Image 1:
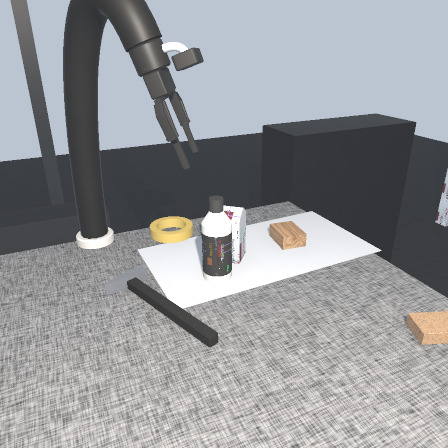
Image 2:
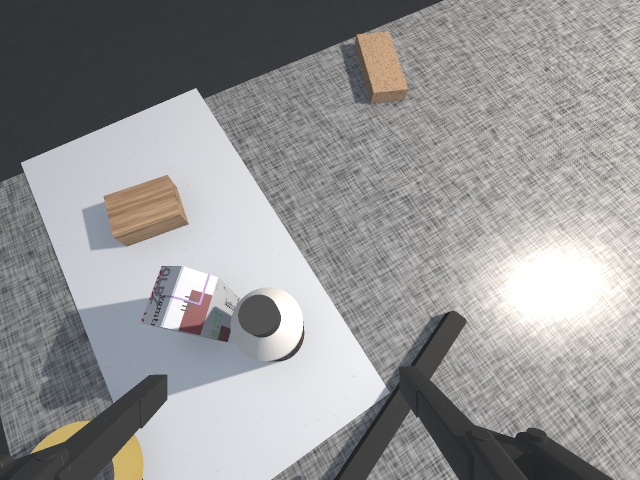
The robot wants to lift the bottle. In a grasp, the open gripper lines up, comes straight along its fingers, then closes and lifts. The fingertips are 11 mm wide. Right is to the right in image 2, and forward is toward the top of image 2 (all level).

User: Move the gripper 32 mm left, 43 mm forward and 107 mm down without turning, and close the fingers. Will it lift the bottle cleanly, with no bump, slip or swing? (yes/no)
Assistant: yes

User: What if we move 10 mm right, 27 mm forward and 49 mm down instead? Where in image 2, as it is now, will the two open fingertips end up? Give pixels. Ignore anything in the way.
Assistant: (224, 331) and (390, 327)

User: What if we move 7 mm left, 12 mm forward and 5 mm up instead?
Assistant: (151, 355) and (384, 347)

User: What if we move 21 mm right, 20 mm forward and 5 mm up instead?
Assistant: (220, 337) and (446, 330)

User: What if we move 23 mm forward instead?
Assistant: (175, 330) and (395, 324)
